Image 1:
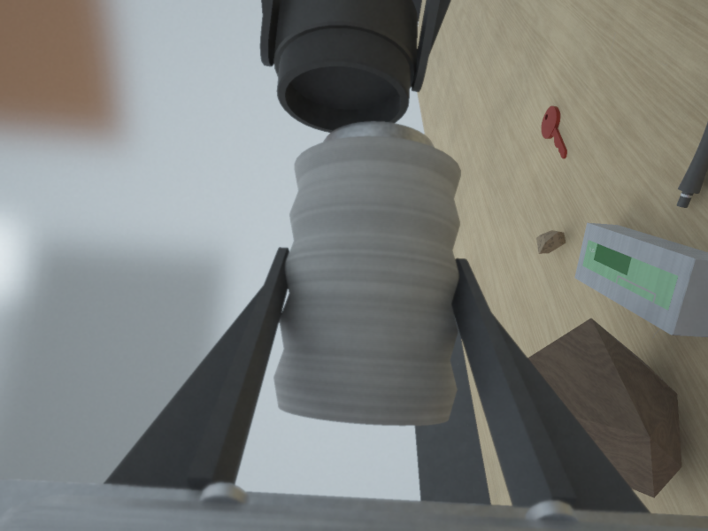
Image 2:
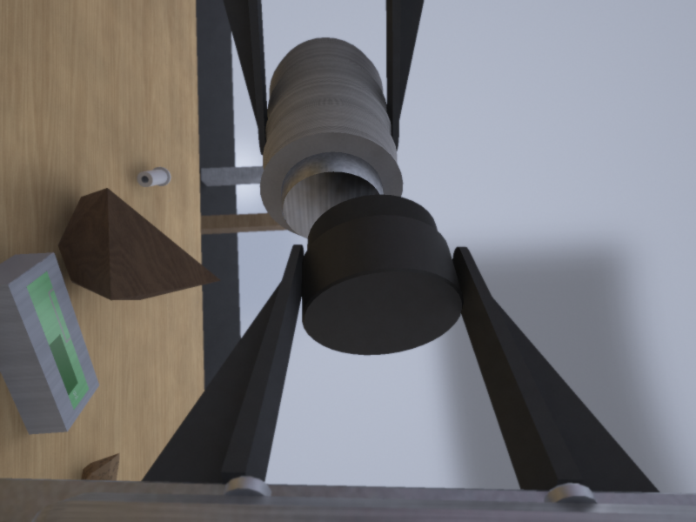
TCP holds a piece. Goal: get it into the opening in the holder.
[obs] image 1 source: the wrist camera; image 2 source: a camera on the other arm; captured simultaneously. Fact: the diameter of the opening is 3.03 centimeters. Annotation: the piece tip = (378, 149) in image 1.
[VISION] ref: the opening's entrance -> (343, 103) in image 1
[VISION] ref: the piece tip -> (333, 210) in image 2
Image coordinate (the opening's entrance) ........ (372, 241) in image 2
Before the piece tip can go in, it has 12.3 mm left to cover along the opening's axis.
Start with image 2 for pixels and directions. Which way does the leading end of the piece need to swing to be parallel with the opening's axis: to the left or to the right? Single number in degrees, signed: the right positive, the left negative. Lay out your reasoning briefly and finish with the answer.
Leading end at (333, 210)
50 mm back along its center line: (327, 111)
If it were straight, that would be at (326, 111)
The difference has a component of 1.0 px to the right
At about 2.81 px/mm, that's 1.0 / 2.81 = 0.4 mm
Its back end leans asin(0.4 / 50) = 0° that way
Final answer: 0
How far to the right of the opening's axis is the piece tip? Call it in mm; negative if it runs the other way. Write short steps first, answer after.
Leading end at (333, 210), opening at (372, 241)
Gap along the axis ≈ 12.3 mm
Pushed straight in, it lands at (335, 243)
Its miss has a component of 36.7 px to the left
Scale that way ≈ 3.75 px/mm
Offset = 36.7 / 3.75 = 9.8 mm
Final answer: -9.8
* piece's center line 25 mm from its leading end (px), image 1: (372, 243)
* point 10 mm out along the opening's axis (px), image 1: (340, 138)
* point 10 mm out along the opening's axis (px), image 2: (368, 214)
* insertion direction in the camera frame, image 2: [0.07, 0.78, -0.62]
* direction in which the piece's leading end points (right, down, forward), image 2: [0.06, 0.78, -0.62]
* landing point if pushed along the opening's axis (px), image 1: (380, 106)
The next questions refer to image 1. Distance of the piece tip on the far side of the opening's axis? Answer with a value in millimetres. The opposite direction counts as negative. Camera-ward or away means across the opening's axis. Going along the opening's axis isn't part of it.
0.4
